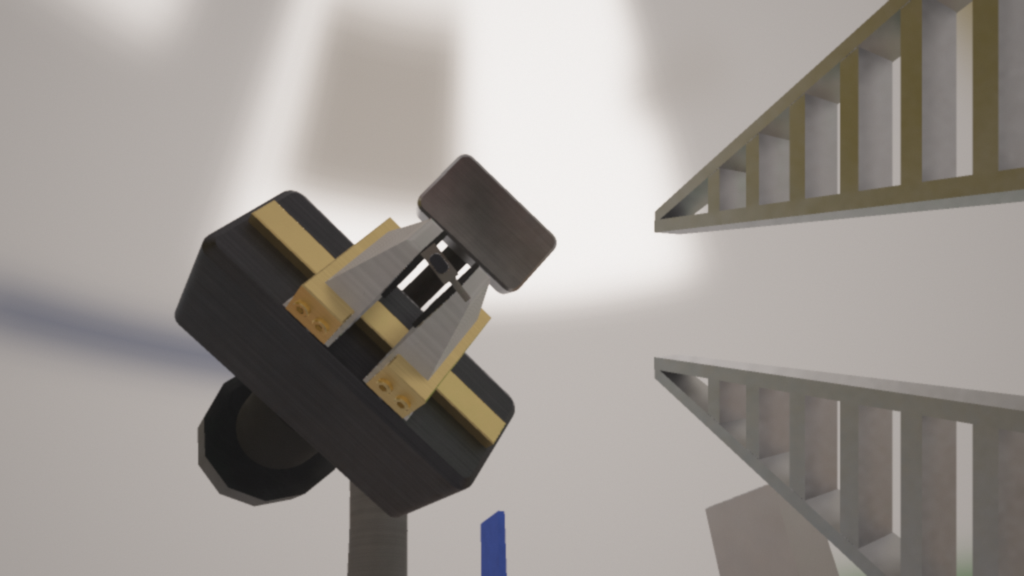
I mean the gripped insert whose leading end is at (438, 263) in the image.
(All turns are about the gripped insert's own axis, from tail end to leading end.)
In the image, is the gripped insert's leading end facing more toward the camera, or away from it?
Toward

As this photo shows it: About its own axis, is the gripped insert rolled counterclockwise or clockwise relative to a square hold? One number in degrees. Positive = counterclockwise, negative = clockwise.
-7

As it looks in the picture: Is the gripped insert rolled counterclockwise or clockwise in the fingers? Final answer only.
Clockwise
